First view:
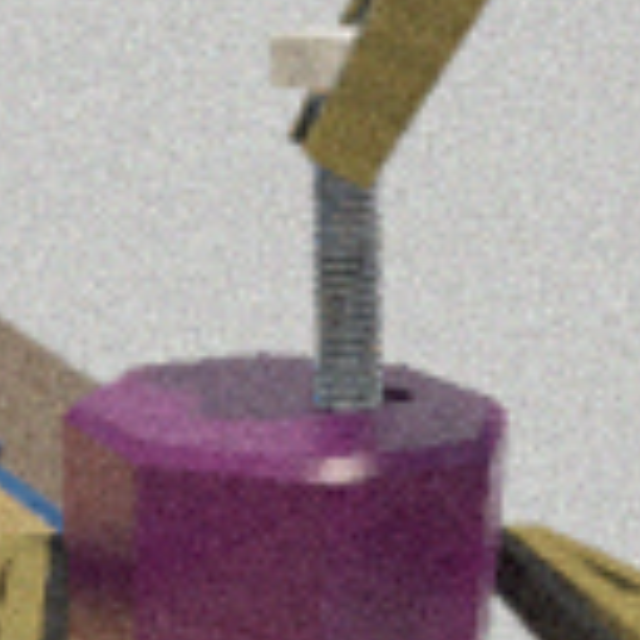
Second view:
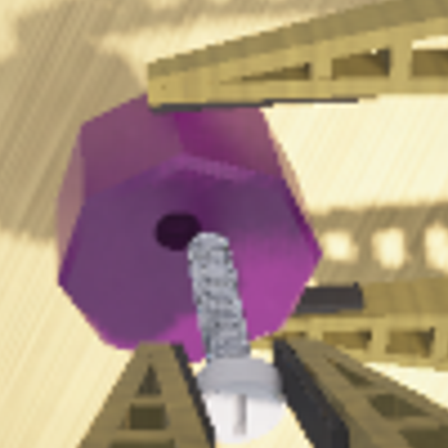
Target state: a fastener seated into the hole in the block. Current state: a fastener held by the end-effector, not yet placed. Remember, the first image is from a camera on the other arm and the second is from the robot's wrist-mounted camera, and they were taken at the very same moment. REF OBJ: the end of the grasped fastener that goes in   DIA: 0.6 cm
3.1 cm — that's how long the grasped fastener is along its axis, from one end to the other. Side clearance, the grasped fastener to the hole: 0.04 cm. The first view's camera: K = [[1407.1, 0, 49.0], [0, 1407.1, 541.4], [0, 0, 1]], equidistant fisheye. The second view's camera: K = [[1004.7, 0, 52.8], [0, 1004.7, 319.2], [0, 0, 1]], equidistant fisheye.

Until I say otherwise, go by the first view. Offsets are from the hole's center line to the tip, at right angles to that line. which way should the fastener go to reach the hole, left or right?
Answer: right
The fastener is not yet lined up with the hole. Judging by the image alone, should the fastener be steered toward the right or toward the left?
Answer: Toward the right
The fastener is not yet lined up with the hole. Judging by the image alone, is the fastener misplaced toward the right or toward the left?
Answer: Toward the left
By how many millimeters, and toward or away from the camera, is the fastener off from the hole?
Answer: 4.6 mm toward the camera.
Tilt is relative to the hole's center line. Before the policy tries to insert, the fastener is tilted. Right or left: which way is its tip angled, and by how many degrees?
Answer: Right, 2 degrees
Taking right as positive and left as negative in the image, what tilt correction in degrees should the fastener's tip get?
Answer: -2°
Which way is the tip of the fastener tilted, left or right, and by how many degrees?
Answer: Right, 2 degrees
